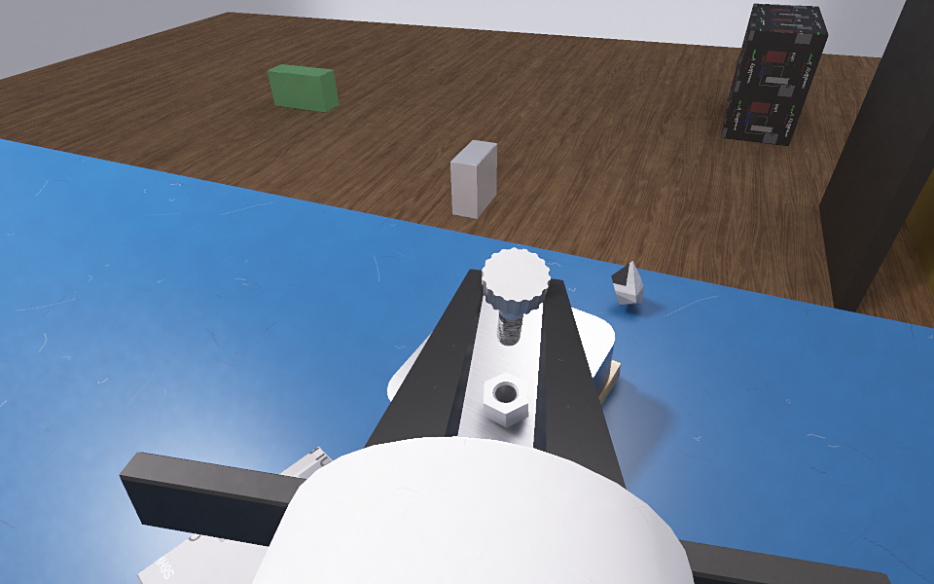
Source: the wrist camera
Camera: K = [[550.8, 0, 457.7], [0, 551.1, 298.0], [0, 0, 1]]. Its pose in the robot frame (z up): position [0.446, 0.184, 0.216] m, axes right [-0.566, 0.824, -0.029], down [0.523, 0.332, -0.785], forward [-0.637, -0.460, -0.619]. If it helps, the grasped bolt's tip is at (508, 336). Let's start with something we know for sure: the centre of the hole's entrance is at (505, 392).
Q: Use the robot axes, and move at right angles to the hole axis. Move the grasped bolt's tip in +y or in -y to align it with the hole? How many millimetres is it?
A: -y, 4 mm
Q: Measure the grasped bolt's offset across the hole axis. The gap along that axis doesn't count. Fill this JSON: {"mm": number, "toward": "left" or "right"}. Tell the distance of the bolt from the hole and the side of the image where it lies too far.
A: {"mm": 2, "toward": "right"}
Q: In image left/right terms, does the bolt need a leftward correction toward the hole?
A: Yes
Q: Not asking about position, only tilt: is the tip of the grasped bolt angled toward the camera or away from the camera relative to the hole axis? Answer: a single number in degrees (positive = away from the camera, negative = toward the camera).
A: 9.8
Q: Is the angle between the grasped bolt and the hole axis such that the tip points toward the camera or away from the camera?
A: Away
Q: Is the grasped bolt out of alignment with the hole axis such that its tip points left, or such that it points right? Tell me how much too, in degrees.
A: Left, 5.5°
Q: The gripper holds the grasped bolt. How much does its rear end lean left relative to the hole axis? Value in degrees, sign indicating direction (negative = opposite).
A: -5.5
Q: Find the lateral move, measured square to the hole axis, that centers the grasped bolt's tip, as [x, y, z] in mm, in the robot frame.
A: [-1.5, -3.6, 0.2]
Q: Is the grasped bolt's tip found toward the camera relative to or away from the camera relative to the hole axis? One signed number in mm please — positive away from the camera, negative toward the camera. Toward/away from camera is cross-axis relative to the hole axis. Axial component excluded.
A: -3
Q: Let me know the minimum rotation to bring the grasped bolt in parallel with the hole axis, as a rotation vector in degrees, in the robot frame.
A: [10, -5, -1]
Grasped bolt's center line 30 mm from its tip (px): (515, 281)
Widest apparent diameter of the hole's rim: 22 px
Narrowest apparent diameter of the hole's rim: 18 px
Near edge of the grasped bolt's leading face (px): (508, 346)
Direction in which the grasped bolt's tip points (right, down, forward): [0.01, 0.58, 0.81]
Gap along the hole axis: 36 mm
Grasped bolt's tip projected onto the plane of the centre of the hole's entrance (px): (512, 399)
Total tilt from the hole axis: 11.3°
